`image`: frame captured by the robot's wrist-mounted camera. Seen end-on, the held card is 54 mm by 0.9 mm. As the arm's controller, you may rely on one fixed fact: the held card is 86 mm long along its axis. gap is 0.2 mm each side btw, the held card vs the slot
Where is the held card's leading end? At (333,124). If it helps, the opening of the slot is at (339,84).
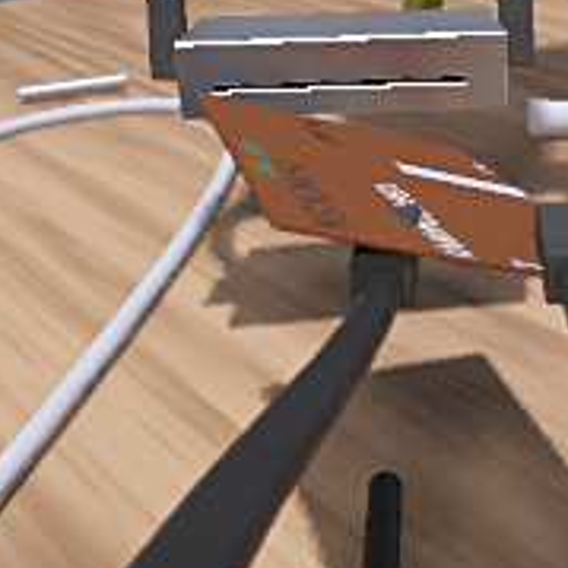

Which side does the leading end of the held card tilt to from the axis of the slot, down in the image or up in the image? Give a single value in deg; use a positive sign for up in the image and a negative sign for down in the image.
-1.5
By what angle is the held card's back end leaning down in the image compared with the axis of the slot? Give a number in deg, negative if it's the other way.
-1.5
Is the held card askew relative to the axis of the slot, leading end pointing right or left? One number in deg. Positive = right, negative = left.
-14.4
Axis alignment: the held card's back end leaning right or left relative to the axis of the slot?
right
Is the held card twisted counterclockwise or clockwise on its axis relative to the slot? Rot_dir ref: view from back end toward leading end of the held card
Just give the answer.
clockwise
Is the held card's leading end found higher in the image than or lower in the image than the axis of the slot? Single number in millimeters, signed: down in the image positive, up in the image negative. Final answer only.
+2.7
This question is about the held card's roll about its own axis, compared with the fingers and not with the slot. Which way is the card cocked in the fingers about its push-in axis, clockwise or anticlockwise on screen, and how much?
clockwise, 17.8°
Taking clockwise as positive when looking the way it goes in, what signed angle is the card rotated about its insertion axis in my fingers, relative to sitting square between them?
17.8°
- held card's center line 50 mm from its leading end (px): (405,189)
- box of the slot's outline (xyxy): [217, 76, 460, 92]
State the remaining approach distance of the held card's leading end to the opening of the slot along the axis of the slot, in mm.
Can't tell exactly when looking along the axis: roughly 22 to 47 mm. A look from the side would help.
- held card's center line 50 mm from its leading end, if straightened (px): (323,203)
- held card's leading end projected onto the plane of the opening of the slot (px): (337,96)
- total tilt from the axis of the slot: 14.5 degrees
